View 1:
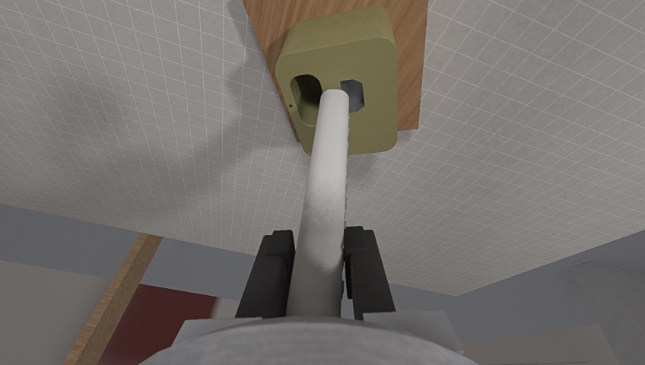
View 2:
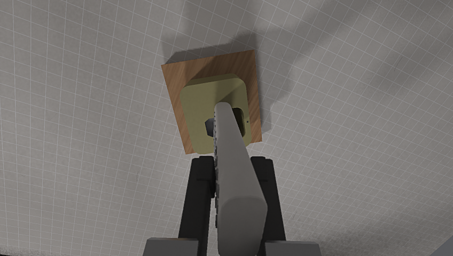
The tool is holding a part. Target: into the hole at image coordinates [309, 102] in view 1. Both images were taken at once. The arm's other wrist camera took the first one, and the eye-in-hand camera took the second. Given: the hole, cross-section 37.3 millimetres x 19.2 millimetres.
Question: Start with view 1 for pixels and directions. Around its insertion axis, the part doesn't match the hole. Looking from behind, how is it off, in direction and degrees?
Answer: Clockwise by 12°
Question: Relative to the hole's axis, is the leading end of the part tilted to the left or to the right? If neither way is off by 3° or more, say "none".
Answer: none
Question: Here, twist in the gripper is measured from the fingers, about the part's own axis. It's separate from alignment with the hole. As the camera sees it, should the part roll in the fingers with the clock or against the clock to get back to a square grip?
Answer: against the clock
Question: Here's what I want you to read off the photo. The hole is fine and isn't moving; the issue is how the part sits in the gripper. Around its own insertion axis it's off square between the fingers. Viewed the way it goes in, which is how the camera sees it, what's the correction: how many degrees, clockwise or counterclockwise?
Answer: 4 degrees counterclockwise
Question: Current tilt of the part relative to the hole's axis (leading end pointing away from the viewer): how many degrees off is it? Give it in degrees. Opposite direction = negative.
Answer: 0
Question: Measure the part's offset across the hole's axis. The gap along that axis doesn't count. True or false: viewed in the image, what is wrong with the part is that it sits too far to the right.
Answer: True
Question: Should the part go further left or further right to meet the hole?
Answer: left
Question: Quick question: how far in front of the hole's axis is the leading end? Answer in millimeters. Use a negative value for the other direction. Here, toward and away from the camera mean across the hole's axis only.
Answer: -4.5
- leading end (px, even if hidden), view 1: x=334, y=113
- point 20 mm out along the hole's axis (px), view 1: x=305, y=122
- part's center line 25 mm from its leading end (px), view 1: x=331, y=139
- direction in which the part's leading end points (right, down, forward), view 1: [0.09, -0.77, 0.63]
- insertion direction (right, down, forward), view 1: [0.09, -0.77, 0.63]
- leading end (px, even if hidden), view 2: x=222, y=118
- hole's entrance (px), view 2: x=236, y=123
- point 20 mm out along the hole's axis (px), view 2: x=238, y=130
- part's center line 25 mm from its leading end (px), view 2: x=223, y=126
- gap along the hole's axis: 1.2 mm
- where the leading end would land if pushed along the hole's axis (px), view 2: x=222, y=117
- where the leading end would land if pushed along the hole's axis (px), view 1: x=334, y=112
